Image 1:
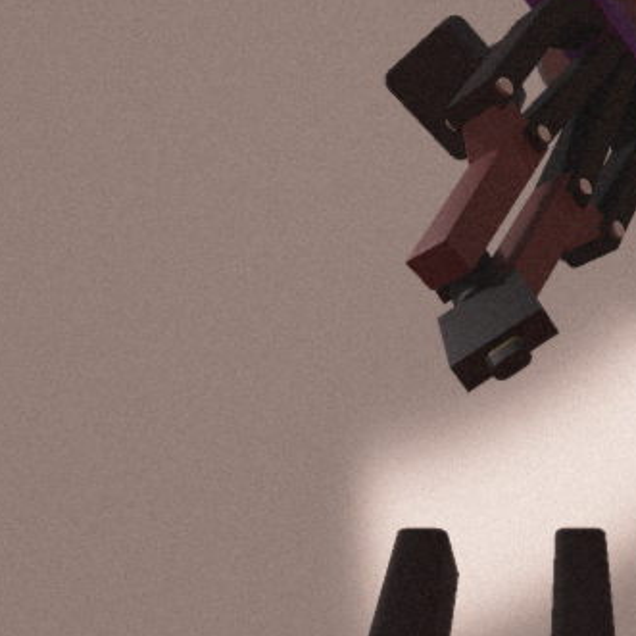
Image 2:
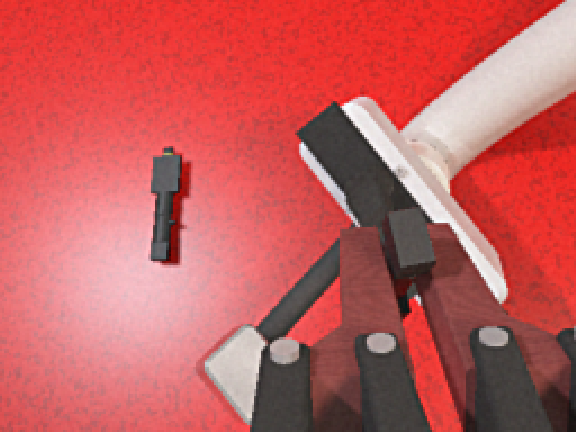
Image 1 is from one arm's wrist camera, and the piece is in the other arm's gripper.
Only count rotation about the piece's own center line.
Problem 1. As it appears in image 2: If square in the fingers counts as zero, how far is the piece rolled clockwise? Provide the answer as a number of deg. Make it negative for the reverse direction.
-8
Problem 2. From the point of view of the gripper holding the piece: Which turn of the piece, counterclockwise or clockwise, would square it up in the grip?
clockwise
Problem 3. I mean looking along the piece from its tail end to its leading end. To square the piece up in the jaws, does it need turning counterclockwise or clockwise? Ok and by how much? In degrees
clockwise, 8°
